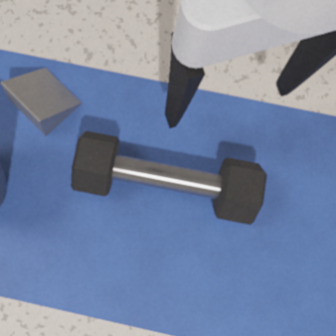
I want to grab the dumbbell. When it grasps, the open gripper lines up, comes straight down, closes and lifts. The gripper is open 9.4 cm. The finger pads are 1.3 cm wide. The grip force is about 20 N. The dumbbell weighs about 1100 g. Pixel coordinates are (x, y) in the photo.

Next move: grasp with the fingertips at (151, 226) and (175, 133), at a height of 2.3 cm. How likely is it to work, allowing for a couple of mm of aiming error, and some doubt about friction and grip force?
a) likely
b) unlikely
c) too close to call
a
